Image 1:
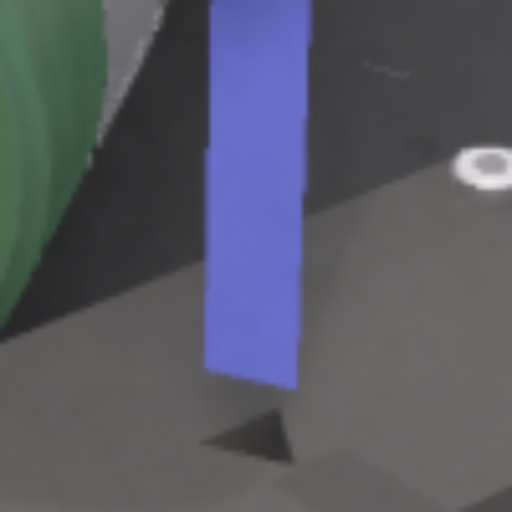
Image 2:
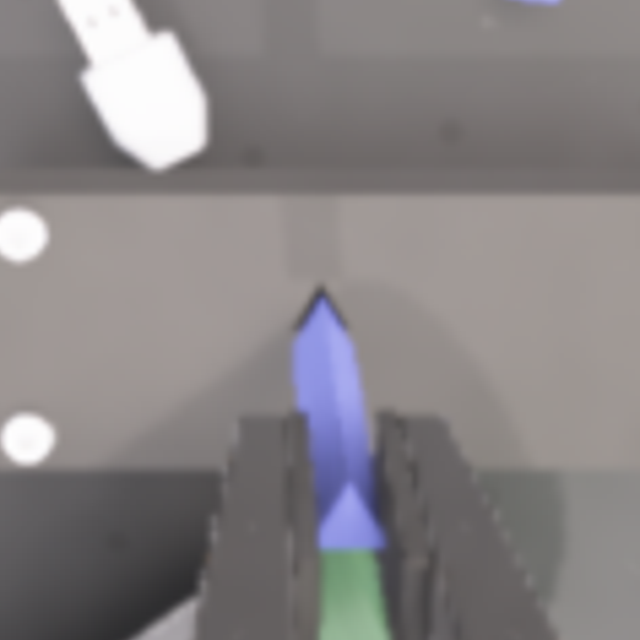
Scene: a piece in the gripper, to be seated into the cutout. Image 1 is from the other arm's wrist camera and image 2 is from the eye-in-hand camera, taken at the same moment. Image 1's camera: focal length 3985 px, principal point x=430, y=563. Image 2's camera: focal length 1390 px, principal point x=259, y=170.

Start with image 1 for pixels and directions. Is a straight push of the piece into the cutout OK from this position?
Yes. It's lined up and straight, so guide it straight in.

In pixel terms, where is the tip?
x=260, y=364

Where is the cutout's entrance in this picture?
x=257, y=439

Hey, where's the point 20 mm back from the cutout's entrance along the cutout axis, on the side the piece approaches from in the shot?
x=263, y=232

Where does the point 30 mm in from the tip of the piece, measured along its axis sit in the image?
x=269, y=39

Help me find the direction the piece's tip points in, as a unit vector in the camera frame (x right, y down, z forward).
[-0.05, 0.80, 0.59]

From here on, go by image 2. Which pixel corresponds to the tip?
x=322, y=330

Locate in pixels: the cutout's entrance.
x=320, y=314

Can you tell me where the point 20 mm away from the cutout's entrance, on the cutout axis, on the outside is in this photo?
x=326, y=364

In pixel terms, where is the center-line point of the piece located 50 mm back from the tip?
x=344, y=492

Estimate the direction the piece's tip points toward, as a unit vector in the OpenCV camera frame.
[0.00, -0.23, 0.97]

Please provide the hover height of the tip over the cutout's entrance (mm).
7.4 mm

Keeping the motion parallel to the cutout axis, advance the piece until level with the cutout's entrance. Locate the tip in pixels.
x=320, y=313

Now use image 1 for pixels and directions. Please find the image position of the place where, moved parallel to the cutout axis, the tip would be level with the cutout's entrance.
x=258, y=439
